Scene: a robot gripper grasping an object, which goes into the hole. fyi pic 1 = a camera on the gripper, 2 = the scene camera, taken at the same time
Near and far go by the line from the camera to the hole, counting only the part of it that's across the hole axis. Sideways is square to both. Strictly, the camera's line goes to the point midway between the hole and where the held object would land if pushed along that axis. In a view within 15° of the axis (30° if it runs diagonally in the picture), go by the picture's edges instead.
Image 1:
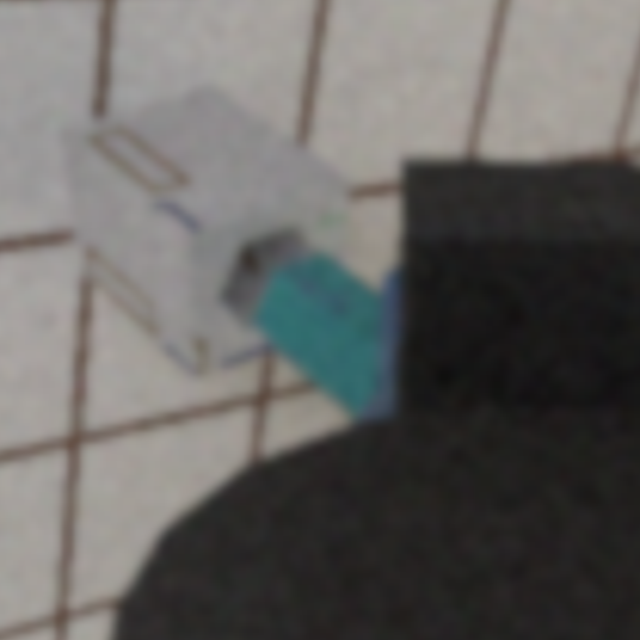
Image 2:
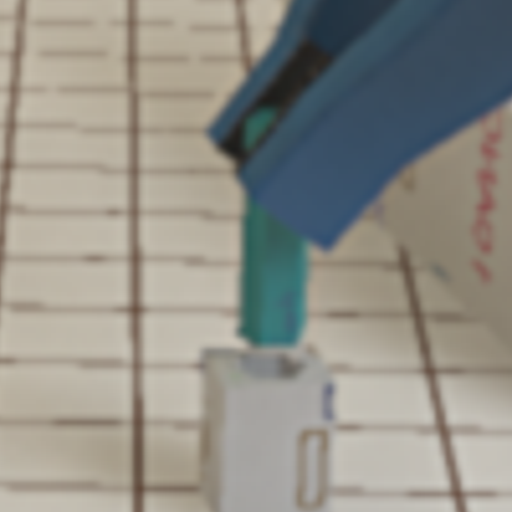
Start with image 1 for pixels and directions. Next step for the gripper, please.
It's lined up and straight, so guide it straight in.
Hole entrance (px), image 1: (271,279)
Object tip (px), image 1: (301,303)
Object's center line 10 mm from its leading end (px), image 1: (359,351)
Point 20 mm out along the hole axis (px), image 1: (390,375)
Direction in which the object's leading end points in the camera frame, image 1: [-0.57, -0.54, 0.62]
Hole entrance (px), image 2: (269,365)
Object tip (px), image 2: (271,336)
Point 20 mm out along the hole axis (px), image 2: (274,251)
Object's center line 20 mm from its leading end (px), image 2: (276,220)
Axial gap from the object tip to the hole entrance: 5.3 mm
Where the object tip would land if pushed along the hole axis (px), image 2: (269,365)
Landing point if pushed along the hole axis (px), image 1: (271,279)
